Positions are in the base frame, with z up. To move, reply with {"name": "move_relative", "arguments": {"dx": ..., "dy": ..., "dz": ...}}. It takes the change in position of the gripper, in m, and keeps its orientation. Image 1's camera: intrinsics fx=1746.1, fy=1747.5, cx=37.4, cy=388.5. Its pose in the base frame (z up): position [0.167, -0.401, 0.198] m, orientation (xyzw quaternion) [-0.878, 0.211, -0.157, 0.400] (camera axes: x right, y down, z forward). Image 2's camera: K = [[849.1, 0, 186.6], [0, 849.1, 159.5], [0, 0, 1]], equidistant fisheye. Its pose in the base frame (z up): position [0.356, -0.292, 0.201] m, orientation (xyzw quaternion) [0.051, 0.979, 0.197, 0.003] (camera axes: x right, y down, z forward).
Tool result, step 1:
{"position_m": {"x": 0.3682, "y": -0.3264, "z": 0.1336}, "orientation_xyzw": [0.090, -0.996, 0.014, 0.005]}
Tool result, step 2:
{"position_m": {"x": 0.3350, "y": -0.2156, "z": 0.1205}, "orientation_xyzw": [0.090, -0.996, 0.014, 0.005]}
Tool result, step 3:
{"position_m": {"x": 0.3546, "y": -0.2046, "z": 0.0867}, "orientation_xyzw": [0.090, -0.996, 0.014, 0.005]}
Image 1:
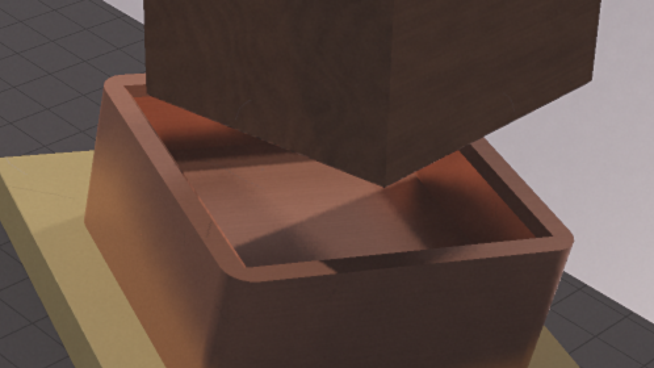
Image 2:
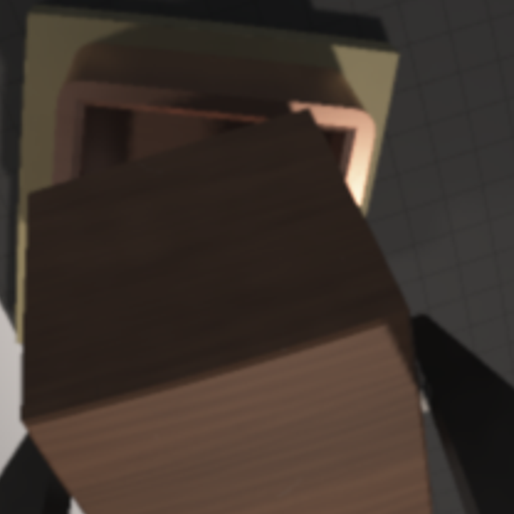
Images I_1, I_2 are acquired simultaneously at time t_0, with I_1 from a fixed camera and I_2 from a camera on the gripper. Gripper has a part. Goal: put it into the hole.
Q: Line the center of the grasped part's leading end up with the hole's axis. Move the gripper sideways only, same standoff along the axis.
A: {"name": "move_relative", "arguments": {"dx": 0.0004, "dy": 0.0049, "dz": 0.0000}}
